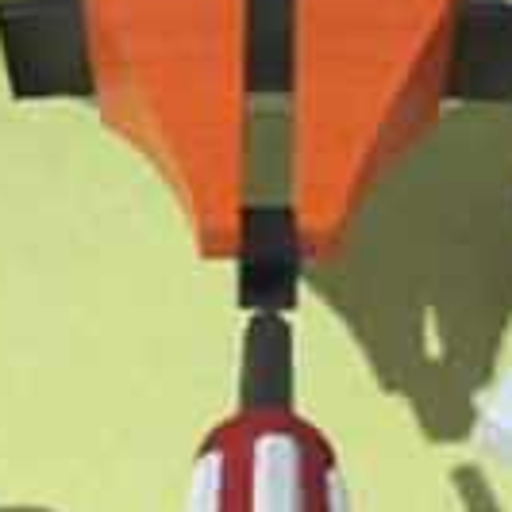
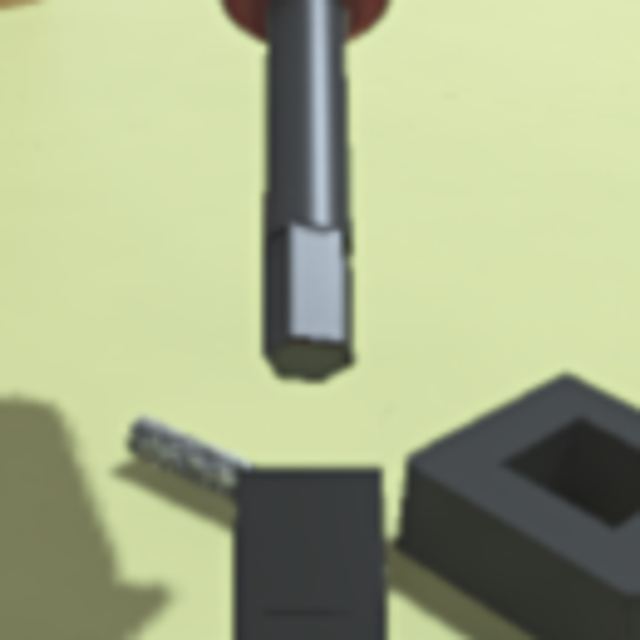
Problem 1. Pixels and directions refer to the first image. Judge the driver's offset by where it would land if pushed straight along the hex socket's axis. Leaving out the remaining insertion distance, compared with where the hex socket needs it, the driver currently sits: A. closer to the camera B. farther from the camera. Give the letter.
B

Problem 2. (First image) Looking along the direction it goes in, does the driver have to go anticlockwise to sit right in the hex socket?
Yes

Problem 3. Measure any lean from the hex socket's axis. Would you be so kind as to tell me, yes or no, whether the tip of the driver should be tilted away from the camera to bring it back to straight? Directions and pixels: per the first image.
Yes
